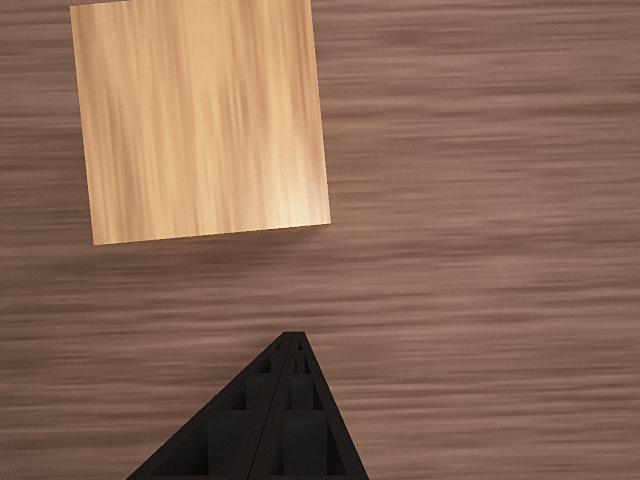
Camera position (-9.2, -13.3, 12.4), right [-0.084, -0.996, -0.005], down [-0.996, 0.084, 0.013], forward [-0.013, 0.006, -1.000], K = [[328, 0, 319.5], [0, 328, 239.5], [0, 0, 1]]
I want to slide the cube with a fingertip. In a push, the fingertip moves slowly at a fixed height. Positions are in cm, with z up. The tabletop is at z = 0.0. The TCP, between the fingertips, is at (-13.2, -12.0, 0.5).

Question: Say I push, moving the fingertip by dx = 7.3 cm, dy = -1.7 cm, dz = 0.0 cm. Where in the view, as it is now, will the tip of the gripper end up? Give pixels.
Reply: (325, 142)

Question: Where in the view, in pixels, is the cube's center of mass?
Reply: (232, 147)

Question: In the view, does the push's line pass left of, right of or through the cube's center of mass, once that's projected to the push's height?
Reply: Right of it

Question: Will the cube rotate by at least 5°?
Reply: Yes.

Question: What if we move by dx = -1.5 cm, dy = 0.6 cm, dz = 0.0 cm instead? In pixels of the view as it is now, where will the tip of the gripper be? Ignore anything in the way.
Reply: (280, 390)

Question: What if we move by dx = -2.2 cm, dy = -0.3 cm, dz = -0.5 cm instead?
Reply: (308, 400)

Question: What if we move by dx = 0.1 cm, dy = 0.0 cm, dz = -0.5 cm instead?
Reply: (295, 341)
